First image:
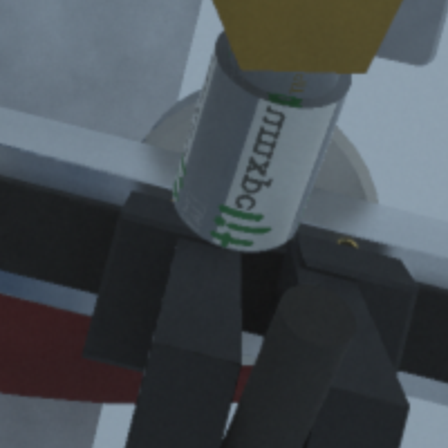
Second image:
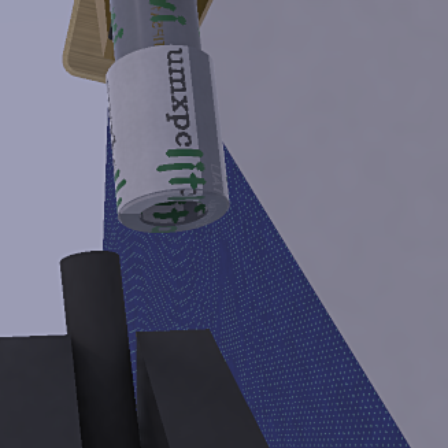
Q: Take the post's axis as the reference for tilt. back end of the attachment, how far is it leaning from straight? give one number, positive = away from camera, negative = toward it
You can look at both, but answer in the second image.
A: +3°
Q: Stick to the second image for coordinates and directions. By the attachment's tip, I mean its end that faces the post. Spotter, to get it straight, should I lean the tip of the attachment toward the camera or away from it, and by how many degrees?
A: Away from the camera, 3°
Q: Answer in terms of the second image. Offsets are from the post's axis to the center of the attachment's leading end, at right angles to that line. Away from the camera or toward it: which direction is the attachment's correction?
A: Away from the camera.
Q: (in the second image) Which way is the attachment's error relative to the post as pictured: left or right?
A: Right
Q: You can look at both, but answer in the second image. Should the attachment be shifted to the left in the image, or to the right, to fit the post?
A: It should be shifted to the left.
